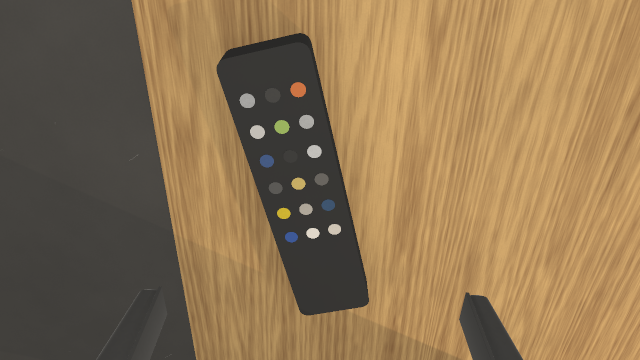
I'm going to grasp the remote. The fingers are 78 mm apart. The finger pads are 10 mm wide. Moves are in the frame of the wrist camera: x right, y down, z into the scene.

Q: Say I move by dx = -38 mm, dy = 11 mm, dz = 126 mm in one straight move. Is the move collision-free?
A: Yes

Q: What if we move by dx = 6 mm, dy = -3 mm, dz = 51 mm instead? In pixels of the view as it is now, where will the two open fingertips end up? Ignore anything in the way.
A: [227, 257] and [436, 261]

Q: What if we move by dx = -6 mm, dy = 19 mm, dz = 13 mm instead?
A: [159, 354] and [428, 358]

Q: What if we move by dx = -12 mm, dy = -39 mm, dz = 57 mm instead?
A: [182, 161] and [384, 165]

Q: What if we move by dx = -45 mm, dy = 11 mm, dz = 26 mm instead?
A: [52, 311] and [296, 316]
